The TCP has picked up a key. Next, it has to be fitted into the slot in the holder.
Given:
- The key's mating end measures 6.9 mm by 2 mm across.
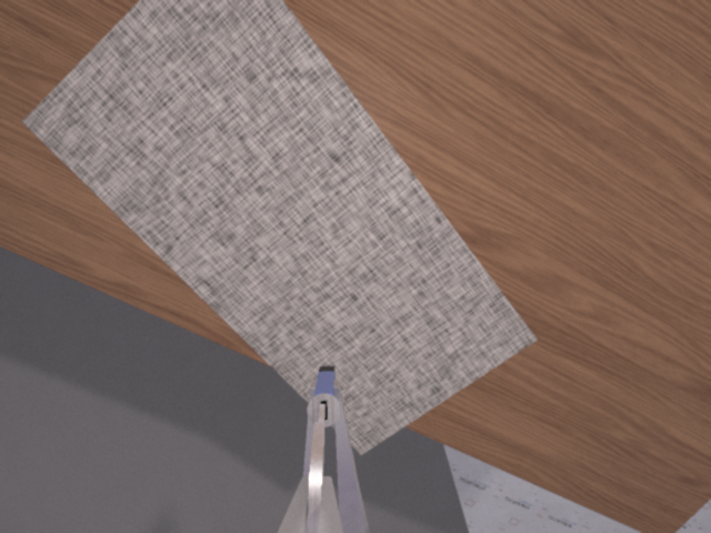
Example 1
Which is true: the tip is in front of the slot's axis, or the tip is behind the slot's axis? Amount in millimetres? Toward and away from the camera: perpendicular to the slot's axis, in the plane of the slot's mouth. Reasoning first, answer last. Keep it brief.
Tip at x=322, y=406, slot at x=324, y=410
Gap along the axis ≈ 2.8 mm
Pushed straight in, it lands at x=322, y=403
Its miss has a component of 6.2 px toward the viewer
Scale that way ≈ 2.61 px/mm
Offset = 6.2 / 2.61 = 2.4 mm
So: In front, 2.4 mm

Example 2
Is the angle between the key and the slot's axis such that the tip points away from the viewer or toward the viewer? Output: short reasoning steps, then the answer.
If it were straight, the key would be seen about 20° from end-on
It's seen about 28° from end-on
Its back end leans 28 - 20 = 8° away from the viewer, so its tip points toward the viewer
So: Toward
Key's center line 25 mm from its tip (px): x=319, y=445
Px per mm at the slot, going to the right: 2.6
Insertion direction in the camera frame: [-0.04, -0.01, 1.00]
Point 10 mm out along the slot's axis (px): x=323, y=420
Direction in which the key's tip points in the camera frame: [-0.04, -0.15, 0.99]
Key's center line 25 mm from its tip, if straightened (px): x=318, y=435
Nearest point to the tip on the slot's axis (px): x=323, y=413
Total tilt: 8 degrees
